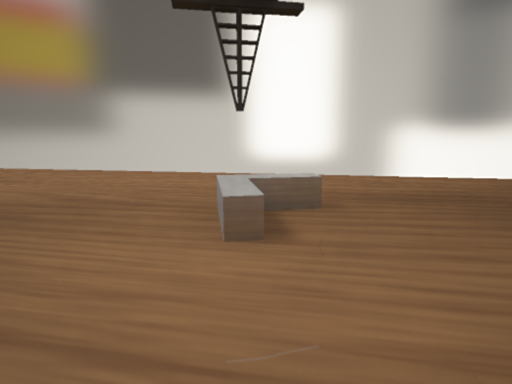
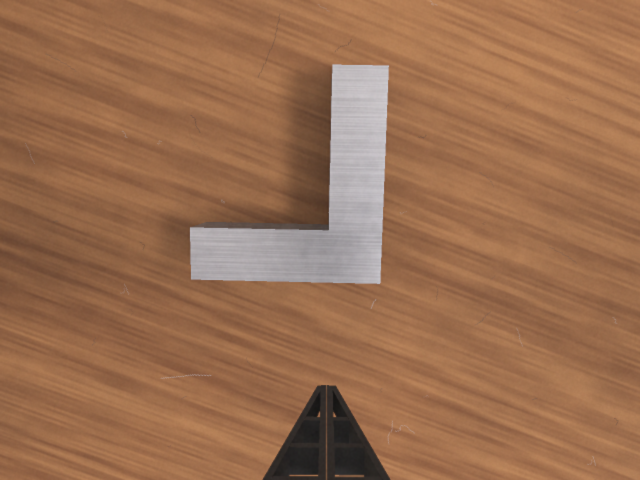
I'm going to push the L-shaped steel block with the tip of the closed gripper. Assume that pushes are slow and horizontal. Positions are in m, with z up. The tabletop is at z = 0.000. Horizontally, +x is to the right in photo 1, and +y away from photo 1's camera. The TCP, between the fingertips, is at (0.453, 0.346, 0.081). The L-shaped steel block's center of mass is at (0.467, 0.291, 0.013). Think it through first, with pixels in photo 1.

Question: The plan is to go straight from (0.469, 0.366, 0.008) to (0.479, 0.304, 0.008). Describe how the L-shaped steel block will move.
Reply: Center of mass: (256, 197)
Path: (257, 187) to (270, 200)
Looking along the push, its line passes 0.014 m left of the center of mass.
Pushing on the left turns it clockwise.
Answer: It slides, and turns clockwise by about 5° (seen from above).
